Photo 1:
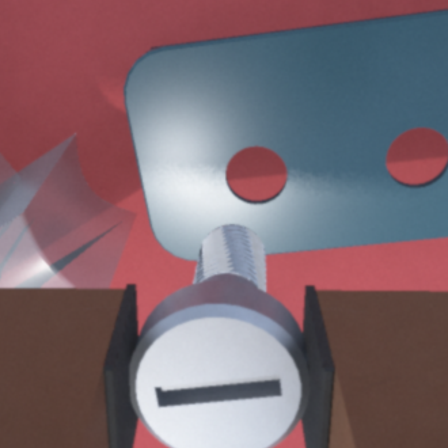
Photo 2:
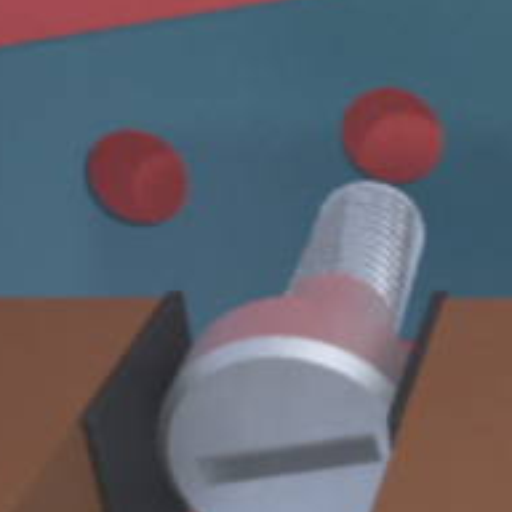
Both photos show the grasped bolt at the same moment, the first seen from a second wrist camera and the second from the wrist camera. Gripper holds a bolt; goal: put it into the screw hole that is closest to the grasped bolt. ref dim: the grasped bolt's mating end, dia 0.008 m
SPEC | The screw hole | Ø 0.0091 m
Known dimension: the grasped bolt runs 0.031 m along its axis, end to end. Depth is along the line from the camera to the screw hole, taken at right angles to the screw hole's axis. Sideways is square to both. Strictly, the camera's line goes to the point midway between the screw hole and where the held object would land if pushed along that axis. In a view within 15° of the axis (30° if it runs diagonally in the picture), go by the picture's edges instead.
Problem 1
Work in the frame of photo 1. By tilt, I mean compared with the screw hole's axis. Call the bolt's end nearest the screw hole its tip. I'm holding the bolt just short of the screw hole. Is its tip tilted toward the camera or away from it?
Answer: Away from the camera.

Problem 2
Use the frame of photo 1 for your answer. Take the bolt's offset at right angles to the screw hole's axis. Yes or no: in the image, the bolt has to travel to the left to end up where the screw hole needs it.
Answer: No
